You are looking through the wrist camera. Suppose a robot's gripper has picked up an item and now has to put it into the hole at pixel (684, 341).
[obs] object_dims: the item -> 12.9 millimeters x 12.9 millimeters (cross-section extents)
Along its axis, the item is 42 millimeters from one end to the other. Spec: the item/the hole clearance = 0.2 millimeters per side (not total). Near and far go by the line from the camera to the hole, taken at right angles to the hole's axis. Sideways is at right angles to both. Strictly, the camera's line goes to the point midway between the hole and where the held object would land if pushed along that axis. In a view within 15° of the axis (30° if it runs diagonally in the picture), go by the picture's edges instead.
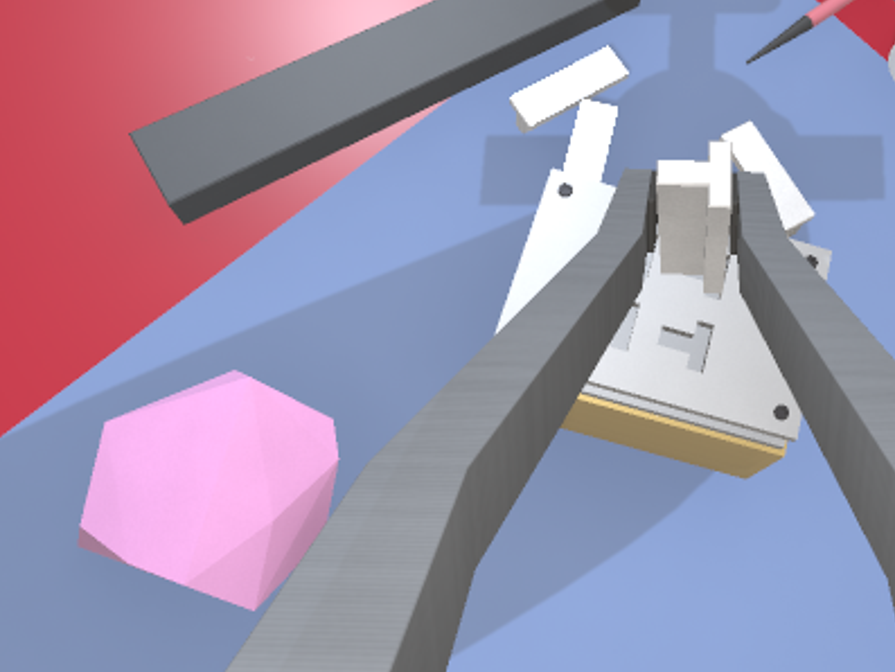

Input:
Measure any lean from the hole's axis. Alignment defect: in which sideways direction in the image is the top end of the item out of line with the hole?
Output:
Left
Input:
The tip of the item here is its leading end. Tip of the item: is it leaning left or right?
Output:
Right.
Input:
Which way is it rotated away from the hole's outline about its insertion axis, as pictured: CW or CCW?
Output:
CCW
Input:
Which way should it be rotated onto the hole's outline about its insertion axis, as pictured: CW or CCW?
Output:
CW
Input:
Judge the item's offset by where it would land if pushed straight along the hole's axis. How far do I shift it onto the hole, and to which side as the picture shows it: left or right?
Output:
7.5 mm to the right
